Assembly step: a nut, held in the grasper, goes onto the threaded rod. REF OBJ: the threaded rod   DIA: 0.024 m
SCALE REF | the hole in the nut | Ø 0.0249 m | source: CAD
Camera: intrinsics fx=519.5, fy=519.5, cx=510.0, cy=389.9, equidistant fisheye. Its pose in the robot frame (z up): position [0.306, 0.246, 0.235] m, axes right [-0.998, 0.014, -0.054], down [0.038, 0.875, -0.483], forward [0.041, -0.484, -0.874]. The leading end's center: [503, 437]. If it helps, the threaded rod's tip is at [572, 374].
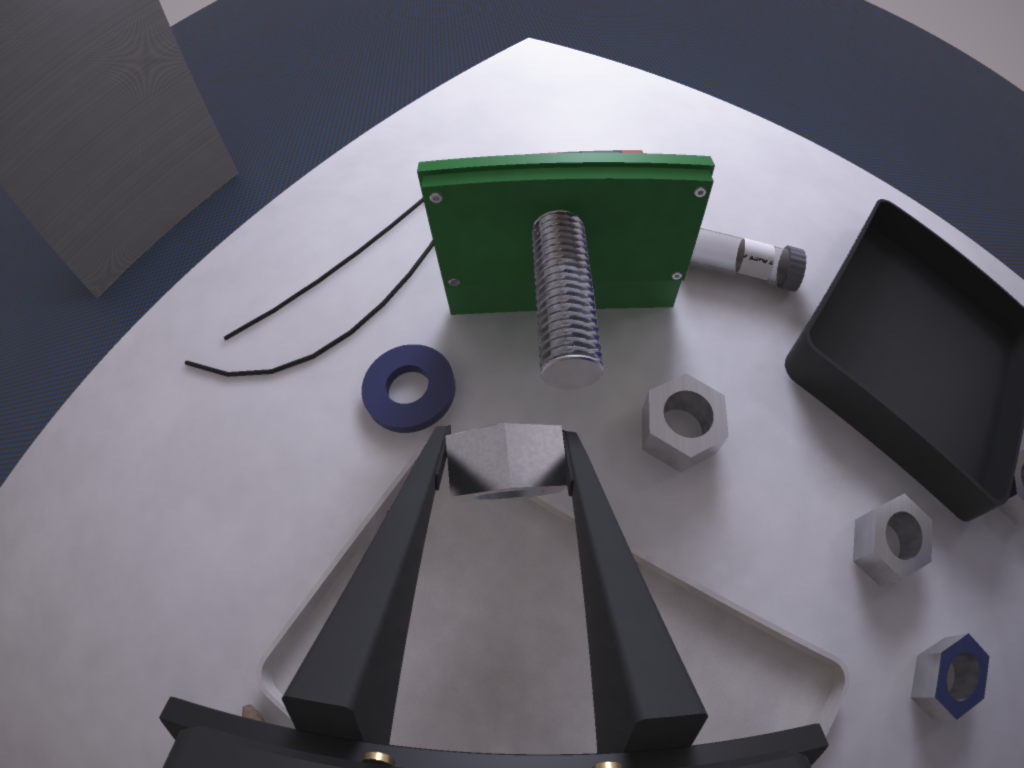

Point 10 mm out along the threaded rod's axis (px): [574, 399]
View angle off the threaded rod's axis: 60°
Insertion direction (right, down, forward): [-0.01, -0.87, 0.48]
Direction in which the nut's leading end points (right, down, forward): [-0.10, -0.95, 0.29]
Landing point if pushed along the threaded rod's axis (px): [502, 382]
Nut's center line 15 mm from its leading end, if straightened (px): [503, 477]

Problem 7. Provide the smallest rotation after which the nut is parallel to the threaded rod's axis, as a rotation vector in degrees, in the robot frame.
[12, 0, -4]

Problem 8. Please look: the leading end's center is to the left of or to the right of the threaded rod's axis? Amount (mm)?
Left, 25.6 mm

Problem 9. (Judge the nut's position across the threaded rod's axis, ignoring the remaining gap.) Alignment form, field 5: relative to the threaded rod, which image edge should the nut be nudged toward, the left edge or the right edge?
Right edge

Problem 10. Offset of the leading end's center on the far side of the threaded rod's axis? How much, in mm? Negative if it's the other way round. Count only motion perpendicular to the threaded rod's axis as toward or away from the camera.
3.0

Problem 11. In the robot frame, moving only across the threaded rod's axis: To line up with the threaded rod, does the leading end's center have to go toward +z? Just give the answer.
Yes

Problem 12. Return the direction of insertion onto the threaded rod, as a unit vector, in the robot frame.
[0.00, -1.00, 0.00]

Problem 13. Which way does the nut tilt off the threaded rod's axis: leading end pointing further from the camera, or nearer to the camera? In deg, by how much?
Nearer, 12°

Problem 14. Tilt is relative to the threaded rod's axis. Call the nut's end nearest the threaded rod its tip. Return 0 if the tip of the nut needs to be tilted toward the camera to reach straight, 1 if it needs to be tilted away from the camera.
1

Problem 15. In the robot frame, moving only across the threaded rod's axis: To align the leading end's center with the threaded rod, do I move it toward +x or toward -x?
-x
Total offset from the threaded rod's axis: 25.8 mm
